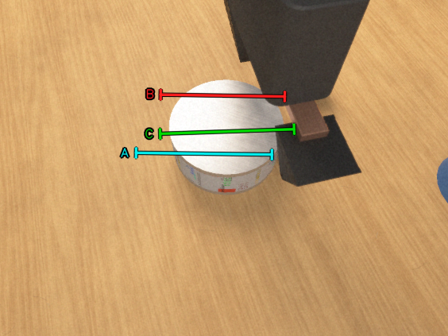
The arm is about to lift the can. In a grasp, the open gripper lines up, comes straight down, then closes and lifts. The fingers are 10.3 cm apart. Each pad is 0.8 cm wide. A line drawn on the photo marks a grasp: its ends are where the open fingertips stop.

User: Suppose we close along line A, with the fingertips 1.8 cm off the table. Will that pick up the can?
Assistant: No
